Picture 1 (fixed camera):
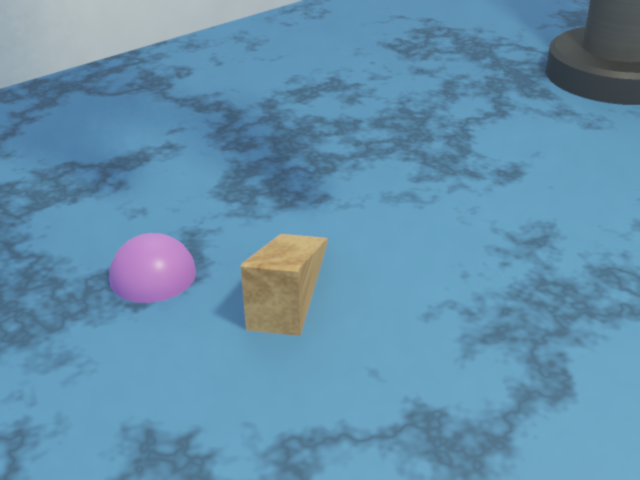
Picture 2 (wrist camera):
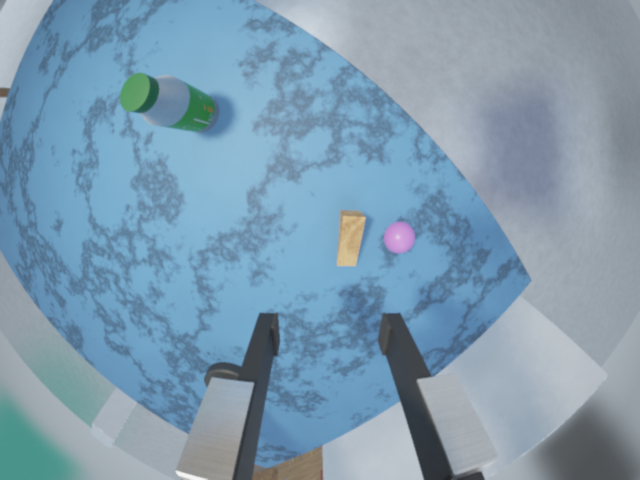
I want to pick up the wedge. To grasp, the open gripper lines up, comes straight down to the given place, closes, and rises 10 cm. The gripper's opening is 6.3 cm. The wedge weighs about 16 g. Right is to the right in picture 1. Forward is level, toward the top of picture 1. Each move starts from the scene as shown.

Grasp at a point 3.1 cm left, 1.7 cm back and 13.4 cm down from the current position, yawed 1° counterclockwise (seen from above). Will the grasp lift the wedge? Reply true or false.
true

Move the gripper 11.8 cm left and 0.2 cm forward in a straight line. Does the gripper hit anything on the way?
No.

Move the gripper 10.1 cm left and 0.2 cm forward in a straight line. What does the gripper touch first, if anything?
Nothing

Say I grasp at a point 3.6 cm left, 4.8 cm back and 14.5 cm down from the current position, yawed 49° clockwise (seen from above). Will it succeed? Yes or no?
No

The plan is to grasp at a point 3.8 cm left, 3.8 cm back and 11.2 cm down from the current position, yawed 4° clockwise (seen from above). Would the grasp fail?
Yes.

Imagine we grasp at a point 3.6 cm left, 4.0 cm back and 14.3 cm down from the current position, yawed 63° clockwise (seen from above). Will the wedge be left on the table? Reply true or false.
true

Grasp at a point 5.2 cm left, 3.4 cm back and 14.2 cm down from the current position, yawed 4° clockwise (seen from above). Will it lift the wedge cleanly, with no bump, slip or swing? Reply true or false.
false

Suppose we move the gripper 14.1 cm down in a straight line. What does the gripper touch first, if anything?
The wedge

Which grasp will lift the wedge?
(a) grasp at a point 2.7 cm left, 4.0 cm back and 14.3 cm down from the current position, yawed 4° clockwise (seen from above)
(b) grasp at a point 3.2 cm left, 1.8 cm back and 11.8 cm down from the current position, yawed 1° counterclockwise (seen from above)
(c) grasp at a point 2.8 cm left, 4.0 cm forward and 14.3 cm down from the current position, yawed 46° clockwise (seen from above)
(a)

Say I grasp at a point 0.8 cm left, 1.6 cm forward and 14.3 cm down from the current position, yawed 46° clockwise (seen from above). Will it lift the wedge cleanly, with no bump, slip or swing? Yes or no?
No
